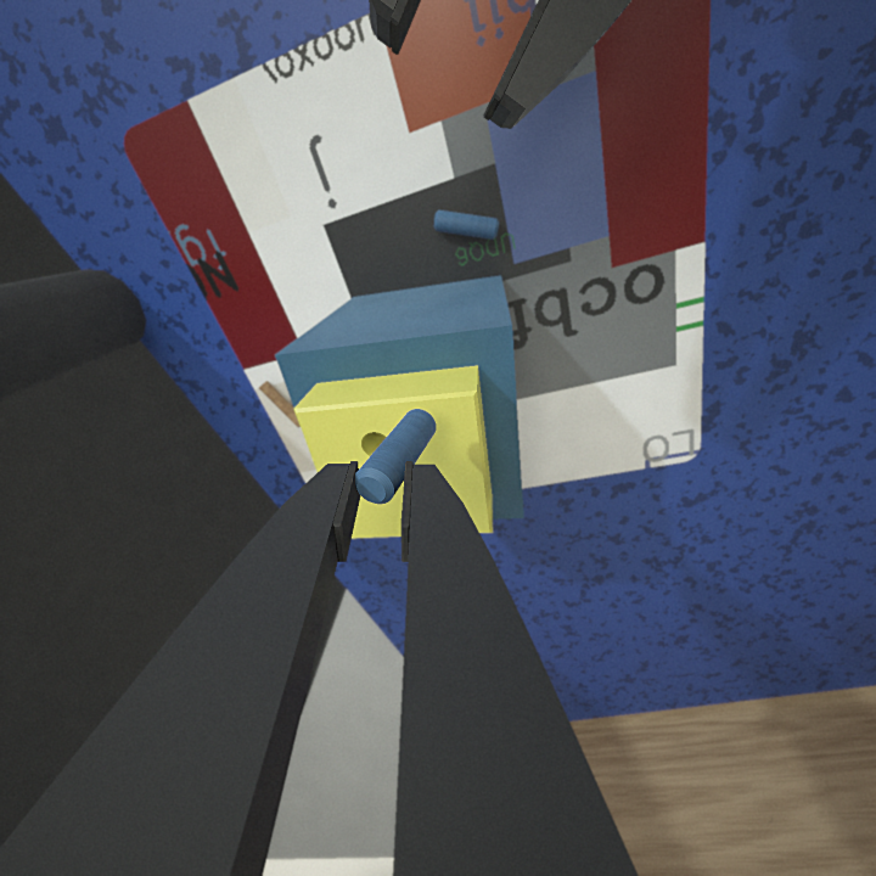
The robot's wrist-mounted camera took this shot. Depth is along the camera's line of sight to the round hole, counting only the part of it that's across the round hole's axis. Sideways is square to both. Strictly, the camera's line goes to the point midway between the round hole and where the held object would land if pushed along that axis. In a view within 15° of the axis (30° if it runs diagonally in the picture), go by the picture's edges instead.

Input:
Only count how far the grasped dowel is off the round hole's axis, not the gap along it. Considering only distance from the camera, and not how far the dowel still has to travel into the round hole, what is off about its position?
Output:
It is too close to the camera
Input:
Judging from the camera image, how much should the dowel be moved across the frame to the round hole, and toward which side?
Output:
11.6 mm toward the left
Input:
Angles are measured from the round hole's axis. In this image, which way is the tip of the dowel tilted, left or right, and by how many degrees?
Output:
Right, 11 degrees
